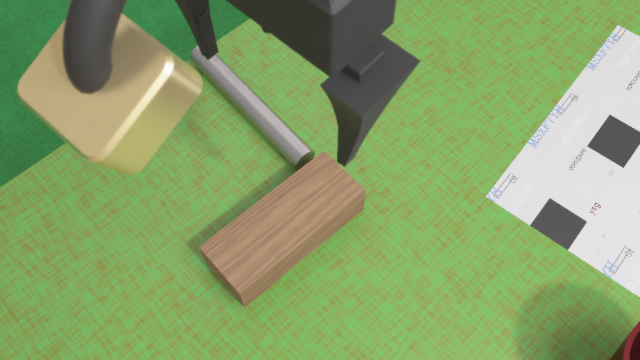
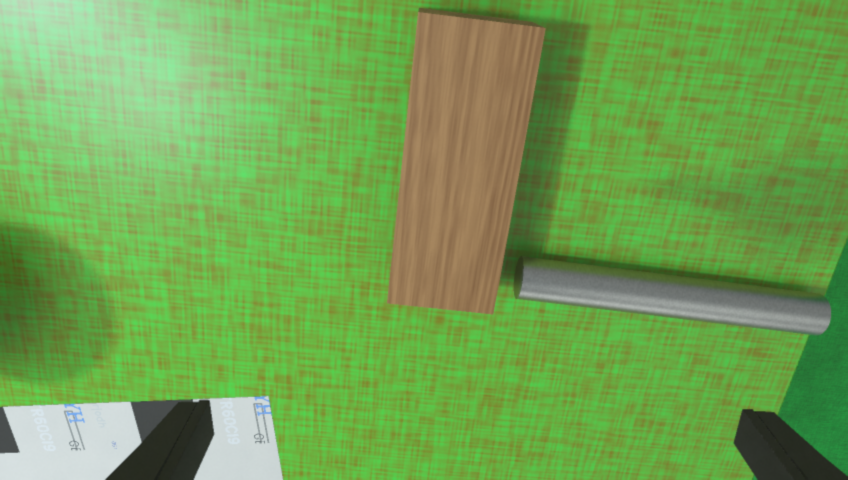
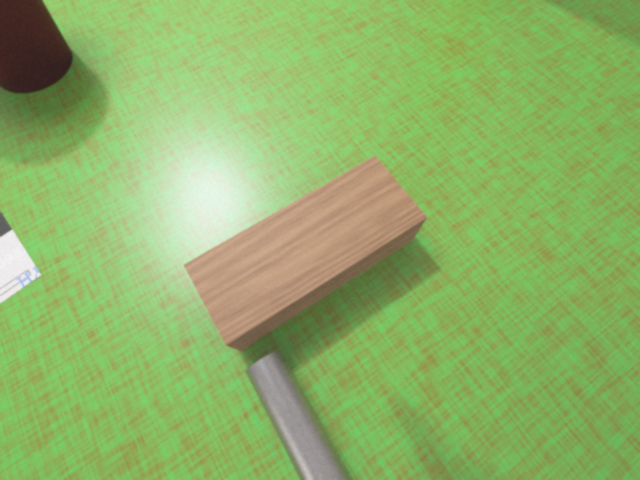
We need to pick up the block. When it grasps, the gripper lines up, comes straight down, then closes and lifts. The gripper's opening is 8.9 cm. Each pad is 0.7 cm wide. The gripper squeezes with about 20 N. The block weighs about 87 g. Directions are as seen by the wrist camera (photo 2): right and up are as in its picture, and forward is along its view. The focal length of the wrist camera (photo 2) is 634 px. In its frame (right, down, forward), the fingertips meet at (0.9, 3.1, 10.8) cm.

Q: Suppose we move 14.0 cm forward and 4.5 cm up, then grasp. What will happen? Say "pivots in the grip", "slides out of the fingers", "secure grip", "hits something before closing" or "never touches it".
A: secure grip

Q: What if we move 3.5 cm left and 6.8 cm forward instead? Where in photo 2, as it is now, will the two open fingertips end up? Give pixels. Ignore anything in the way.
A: (168, 348) and (489, 353)
